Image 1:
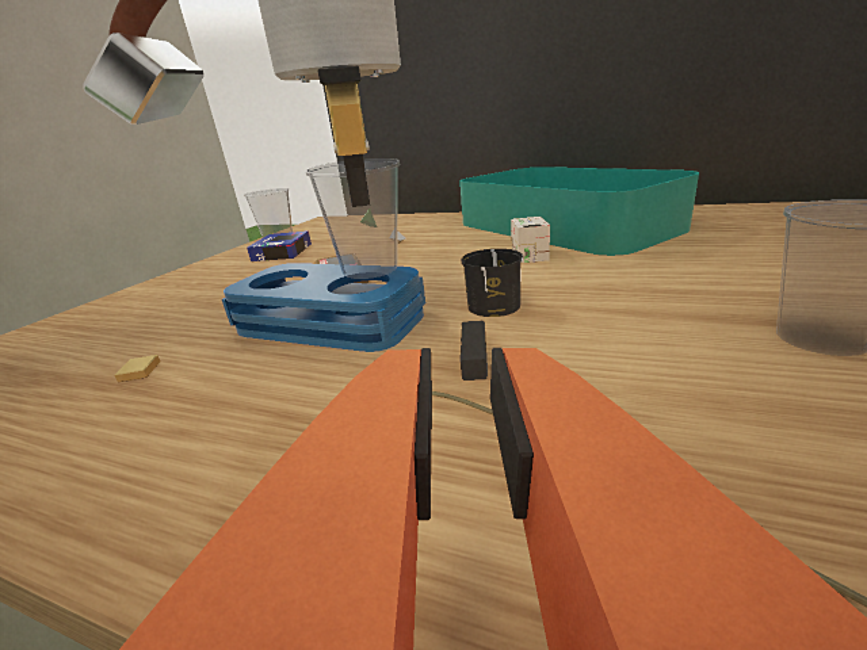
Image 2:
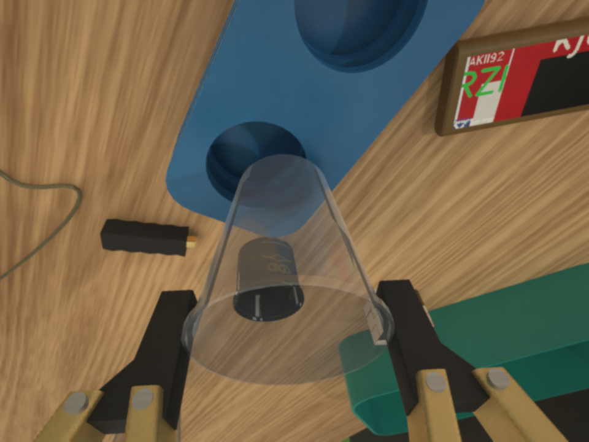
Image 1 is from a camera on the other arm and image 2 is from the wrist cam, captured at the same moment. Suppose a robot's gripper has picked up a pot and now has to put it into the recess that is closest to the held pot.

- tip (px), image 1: (370, 268)
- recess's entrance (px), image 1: (358, 282)
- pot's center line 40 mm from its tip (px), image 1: (360, 211)
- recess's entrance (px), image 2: (257, 168)
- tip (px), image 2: (283, 192)
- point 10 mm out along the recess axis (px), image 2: (258, 182)
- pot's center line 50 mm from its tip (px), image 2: (287, 289)
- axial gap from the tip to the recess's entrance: 0.6 cm
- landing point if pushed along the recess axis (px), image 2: (282, 184)
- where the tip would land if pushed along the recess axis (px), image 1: (371, 276)
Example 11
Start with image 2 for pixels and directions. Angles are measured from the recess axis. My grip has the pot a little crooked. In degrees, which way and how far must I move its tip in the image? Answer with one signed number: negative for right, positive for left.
3.6°
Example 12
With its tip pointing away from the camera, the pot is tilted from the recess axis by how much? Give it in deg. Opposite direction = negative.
-0.4
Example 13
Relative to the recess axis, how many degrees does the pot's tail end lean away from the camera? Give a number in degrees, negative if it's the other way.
0.4
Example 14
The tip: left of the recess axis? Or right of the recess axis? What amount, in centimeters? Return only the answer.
right, 1.0 cm
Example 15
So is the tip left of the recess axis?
no
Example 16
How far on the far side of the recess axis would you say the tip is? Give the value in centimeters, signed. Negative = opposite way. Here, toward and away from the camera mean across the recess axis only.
1.0
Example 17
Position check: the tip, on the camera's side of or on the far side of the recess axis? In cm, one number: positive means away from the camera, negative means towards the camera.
1.0
